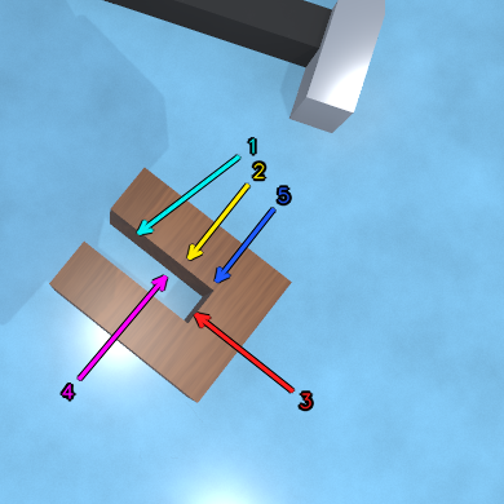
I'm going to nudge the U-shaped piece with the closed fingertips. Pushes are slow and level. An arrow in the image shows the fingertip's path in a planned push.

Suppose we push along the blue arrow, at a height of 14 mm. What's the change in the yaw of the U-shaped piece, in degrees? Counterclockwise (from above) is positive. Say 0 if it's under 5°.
-15
